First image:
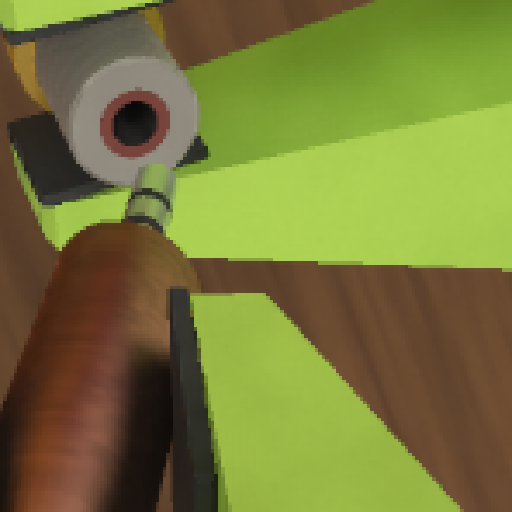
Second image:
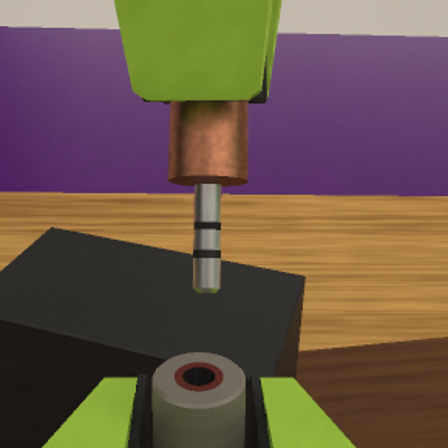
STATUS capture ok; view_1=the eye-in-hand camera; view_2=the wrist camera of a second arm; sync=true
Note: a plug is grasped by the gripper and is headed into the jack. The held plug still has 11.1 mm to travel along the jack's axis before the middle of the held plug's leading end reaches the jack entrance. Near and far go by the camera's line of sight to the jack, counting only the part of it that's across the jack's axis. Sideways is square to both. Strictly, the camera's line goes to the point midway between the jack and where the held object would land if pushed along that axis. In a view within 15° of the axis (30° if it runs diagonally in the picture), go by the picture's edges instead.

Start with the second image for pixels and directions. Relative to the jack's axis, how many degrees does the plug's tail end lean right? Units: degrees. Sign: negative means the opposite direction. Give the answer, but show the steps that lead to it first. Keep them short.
Tip at (206, 292)
20 mm back along its center line: (208, 136)
If it were straight, that would be at (206, 137)
The difference has a component of 2.3 px right
At about 7.96 px/mm, that's 2.3 / 7.96 = 0.3 mm
Its tail end leans asin(0.3 / 20) = 1° that way, so its tip points left
Final answer: 1
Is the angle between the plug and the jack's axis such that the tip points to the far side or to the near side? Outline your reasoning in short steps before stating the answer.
If it were straight, the plug would be seen about 63° from end-on
It's seen about 89° from end-on
Its tail end leans 89 - 63 = 26° to the far side, so its tip points to the near side
Final answer: near side
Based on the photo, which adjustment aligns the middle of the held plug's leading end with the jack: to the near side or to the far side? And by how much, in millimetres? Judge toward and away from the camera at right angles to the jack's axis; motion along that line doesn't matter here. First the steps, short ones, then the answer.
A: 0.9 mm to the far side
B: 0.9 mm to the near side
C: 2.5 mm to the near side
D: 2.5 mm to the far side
The second image: tip at (206, 292), jack at (198, 376)
The first image: tip at (158, 179), jack at (134, 123)
Let g be the gap along the axis, d the offset away from the second image's camera, and s the offset to the right in the second image
s ≈ 0.9 mm
In the second image it looks 9.8 mm out along the axis: 0.84 g + 0.55 d = 9.8
In the first image it looks -0.6 mm across the axis (right is positive): -0.95 d + 0.32 s = -0.6
Solving: g = 11.1 mm, d = 0.9 mm
Final answer: B
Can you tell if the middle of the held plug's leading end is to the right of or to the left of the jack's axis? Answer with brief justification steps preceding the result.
Tip at (206, 292), jack at (198, 376)
Gap along the axis ≈ 11.1 mm
Pushed straight in, it lands at (206, 372)
Its miss has a component of 7.3 px right
Scale that way ≈ 7.81 px/mm
Offset = 7.3 / 7.81 = 0.9 mm
Final answer: right
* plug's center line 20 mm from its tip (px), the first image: (110, 342)
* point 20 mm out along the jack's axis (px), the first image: (206, 246)
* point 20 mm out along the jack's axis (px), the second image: (198, 228)
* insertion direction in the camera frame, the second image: [0.00, 0.98, 0.21]
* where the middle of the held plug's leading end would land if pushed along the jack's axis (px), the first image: (122, 116)
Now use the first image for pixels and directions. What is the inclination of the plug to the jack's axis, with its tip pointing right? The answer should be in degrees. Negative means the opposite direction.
24
